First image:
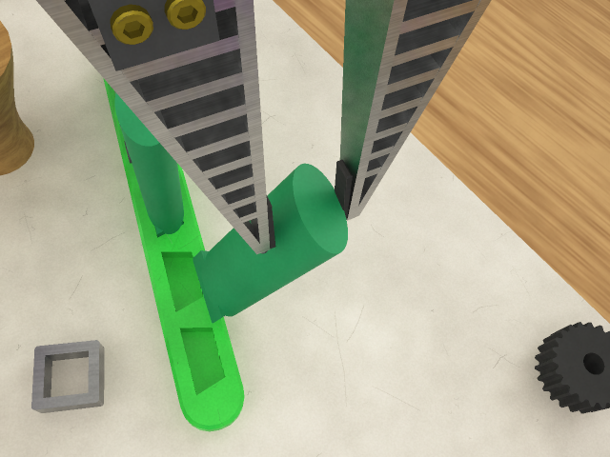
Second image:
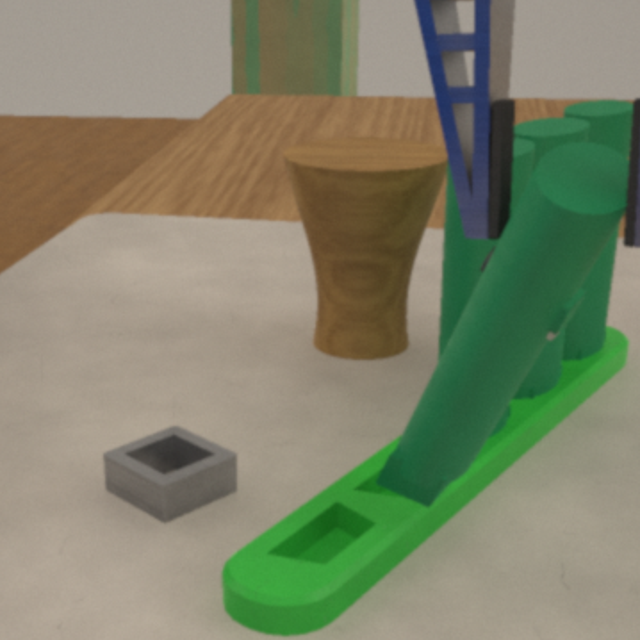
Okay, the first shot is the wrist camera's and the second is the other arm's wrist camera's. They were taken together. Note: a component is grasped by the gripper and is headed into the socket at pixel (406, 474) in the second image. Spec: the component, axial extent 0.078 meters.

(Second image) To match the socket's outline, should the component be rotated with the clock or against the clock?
with
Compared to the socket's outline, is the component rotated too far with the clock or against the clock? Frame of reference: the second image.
against
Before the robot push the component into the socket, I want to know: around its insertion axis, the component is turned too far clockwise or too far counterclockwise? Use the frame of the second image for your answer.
Too far counterclockwise
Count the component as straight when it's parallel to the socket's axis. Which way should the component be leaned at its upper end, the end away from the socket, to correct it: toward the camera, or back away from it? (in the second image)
Back away from it
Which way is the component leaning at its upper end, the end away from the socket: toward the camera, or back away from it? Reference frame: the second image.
Toward the camera
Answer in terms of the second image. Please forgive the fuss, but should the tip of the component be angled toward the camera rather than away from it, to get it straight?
Yes
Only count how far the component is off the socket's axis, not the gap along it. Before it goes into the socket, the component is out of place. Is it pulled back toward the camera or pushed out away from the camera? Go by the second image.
Pulled back
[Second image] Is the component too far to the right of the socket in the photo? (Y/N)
Y
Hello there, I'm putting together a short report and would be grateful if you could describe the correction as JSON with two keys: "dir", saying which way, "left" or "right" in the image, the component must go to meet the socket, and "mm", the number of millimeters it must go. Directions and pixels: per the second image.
{"dir": "left", "mm": 4.5}
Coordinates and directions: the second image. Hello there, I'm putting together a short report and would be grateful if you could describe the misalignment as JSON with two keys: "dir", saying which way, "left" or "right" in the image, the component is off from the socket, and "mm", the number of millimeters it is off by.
{"dir": "right", "mm": 4.5}
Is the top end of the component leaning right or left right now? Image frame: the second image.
Right
